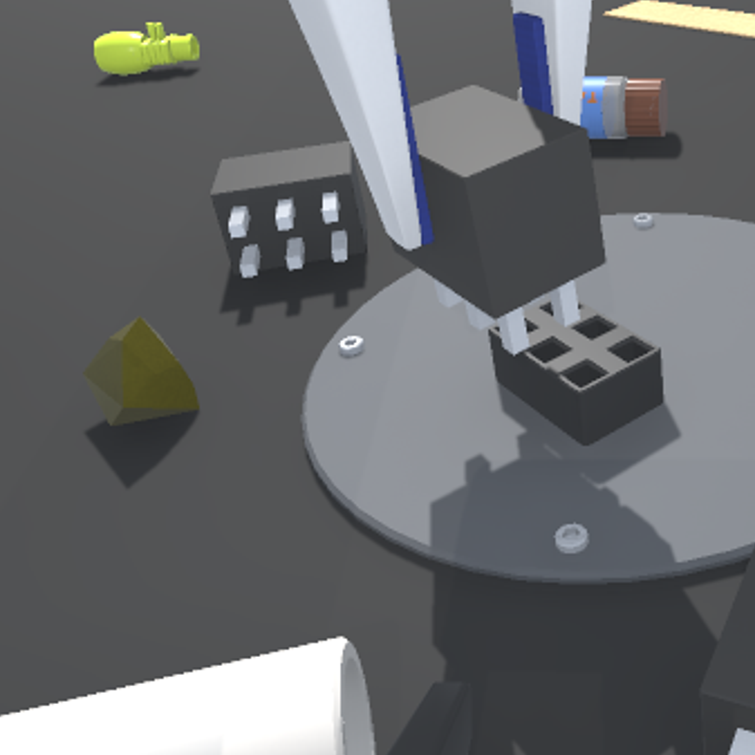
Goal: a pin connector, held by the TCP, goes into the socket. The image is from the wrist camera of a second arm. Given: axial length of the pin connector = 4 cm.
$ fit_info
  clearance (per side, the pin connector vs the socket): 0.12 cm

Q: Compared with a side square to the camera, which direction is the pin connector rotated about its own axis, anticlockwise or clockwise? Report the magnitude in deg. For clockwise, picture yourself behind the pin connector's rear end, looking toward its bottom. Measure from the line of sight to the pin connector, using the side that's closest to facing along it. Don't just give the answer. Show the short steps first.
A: Across its bottom, its midline runs from [474, 327] to [539, 293]
Square to the camera, that would run from [468, 318] to [546, 302]
So it's rolled about 28° anticlockwise
Answer: 28° anticlockwise
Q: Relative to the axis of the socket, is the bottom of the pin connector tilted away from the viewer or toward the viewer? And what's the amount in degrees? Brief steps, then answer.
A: If it were straight, the pin connector would be seen about 60° from end-on
It's seen about 58° from end-on
Its rear end leans 60 - 58 = 2° toward the viewer, so its bottom points away from the viewer
Answer: 2° away
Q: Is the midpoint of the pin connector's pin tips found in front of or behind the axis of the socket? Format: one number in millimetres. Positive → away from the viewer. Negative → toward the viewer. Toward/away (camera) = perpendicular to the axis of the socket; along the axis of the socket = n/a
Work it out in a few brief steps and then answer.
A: Bottom at [507, 310], socket at [572, 338]
Gap along the axis ≈ 11.2 mm
Pushed straight in, it lands at [514, 356]
Its miss has a component of 10.7 px toward the viewer
Scale that way ≈ 2.6 px/mm
Offset = 10.7 / 2.6 = 4.1 mm
Answer: -4.1
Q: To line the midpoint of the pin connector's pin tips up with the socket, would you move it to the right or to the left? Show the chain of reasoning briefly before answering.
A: Bottom at [507, 310], socket at [572, 338]
Gap along the axis ≈ 11.2 mm
Pushed straight in, it lands at [514, 356]
Its miss has a component of 59.3 px to the left
Scale that way ≈ 4.85 px/mm
Offset = 59.3 / 4.85 = 12.2 mm
Answer: Right
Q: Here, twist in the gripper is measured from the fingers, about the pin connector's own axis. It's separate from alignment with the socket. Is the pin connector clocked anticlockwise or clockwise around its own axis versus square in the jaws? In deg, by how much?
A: 0°
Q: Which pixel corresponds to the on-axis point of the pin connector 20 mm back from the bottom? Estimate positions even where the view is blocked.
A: [489, 222]
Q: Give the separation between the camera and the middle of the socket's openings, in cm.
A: 20.5 cm
